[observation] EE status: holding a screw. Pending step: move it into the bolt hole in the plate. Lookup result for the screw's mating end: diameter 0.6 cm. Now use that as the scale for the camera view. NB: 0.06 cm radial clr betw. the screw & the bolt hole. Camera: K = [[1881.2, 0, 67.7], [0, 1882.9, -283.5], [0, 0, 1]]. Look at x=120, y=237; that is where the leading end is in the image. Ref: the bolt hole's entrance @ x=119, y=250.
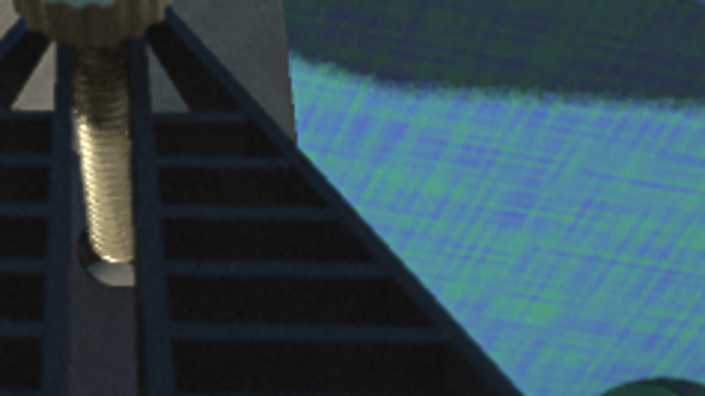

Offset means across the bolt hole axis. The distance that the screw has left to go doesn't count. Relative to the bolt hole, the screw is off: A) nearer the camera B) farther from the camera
B

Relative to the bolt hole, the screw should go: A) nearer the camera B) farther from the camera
A

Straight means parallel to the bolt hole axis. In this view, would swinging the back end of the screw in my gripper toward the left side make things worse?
Yes

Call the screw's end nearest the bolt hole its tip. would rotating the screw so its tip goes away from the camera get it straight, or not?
no

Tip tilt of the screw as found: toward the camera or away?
As found, the tip is tilted 4° away from the camera.

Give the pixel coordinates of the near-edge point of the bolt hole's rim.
x=115, y=281

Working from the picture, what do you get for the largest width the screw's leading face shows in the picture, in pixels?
59 px

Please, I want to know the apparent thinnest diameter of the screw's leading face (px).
50 px

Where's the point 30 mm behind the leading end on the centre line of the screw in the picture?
x=99, y=35

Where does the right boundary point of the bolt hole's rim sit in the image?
x=157, y=256

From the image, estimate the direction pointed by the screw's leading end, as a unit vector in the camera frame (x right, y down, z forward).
[0.08, 0.76, 0.64]

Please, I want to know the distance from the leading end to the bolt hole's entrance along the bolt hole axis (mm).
1 mm

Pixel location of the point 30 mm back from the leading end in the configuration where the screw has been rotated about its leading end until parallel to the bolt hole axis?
x=152, y=23
